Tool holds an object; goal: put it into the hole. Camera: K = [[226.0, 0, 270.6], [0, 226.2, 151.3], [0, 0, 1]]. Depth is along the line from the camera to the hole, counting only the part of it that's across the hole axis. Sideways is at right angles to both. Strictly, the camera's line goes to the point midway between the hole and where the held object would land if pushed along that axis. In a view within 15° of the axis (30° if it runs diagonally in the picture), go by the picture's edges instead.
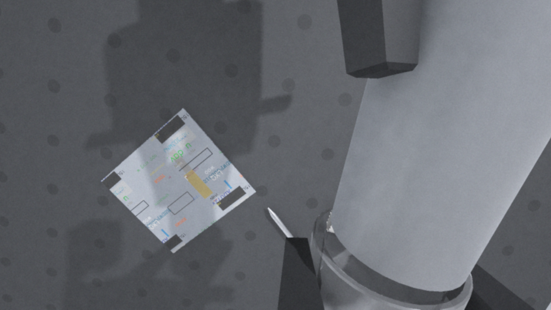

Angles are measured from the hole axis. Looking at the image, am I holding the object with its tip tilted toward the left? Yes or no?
Yes
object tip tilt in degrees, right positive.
-4.1
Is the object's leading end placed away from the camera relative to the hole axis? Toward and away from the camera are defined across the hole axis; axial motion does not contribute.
No
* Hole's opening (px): (383, 241)
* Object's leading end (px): (391, 234)
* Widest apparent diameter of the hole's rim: 139 px
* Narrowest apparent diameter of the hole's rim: 71 px
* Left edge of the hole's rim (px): (328, 219)
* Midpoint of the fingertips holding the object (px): (451, 77)
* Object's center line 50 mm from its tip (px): (479, 12)
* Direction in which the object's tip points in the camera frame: [-0.13, 0.93, 0.35]
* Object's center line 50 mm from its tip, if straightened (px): (456, 10)
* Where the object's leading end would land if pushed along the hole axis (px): (387, 248)
